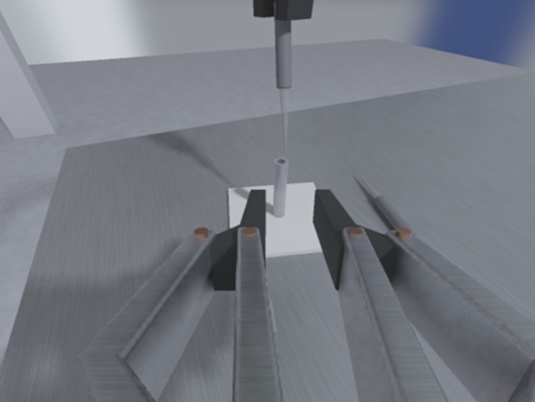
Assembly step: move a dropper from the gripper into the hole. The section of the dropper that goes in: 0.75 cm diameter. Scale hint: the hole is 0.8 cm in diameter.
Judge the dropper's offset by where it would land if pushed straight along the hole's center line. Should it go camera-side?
Yes.

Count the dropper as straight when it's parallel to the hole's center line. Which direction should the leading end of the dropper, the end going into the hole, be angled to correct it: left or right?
left

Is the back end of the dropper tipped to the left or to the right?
left

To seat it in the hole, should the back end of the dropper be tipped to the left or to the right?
right

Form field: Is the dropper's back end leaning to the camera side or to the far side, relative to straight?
The back end leans 16° to the far side.

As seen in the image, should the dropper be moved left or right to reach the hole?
Left
